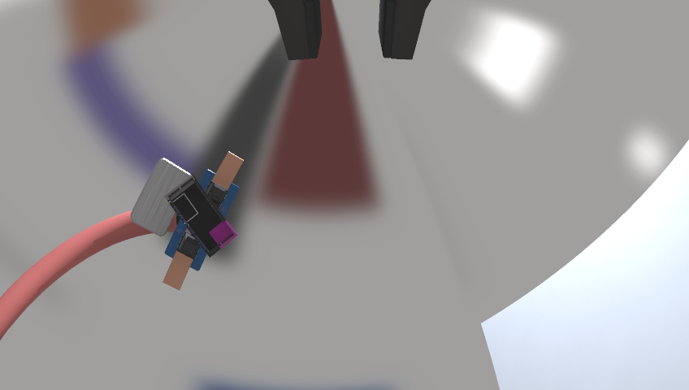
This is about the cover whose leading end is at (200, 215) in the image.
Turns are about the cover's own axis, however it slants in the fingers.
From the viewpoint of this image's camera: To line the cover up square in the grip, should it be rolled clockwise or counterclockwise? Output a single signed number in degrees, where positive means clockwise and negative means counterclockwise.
-25
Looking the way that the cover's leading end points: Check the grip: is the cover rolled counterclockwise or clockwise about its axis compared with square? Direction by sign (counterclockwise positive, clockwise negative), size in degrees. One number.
25
